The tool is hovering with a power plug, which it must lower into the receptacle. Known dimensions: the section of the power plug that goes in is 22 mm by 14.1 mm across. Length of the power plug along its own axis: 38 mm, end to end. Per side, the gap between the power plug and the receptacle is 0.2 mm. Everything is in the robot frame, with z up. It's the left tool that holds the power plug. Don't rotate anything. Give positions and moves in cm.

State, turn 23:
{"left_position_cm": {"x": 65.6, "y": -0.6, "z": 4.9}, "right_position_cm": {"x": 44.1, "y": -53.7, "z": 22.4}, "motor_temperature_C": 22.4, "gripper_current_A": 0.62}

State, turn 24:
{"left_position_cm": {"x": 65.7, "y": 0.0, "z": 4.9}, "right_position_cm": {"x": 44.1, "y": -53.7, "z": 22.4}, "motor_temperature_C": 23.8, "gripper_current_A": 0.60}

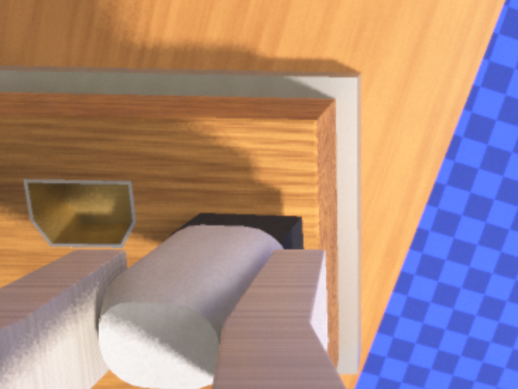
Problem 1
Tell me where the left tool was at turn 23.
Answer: {"x": 65.6, "y": -0.6, "z": 4.9}

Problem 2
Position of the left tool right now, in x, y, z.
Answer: {"x": 65.7, "y": 0.0, "z": 4.9}

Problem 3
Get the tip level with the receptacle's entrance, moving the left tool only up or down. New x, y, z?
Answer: {"x": 65.7, "y": 0.0, "z": 4.0}
